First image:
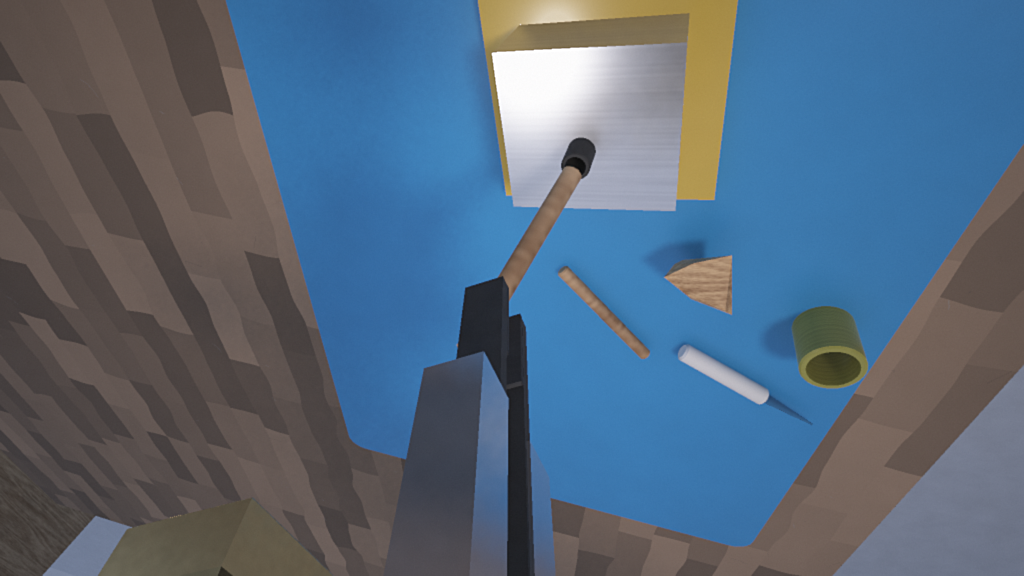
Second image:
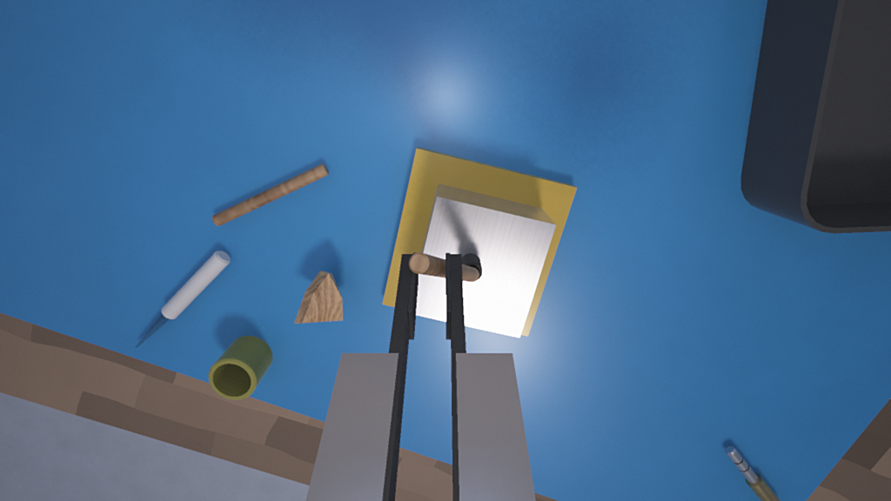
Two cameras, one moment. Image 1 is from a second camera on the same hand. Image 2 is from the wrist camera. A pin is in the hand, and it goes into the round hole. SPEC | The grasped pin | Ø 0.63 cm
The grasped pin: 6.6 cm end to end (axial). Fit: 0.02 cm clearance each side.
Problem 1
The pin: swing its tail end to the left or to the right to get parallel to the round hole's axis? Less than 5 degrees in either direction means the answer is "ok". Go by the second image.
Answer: right
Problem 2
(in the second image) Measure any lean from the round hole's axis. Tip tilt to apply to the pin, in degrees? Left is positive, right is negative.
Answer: +13°
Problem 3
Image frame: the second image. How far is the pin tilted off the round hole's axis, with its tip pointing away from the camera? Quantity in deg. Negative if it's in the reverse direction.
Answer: 26
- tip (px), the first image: (573, 171)
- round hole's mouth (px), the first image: (575, 167)
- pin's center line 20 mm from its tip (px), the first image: (543, 221)
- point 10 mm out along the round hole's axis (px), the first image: (569, 182)
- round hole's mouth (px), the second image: (471, 272)
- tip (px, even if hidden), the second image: (472, 274)
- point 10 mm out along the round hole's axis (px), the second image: (473, 280)
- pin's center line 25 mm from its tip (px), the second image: (456, 271)
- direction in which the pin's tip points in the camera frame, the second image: [0.29, 0.10, 0.95]
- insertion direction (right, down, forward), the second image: [0.00, -0.31, 0.95]
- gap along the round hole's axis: 3.3 mm
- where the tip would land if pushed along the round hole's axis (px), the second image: (471, 272)
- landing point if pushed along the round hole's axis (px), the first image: (575, 167)
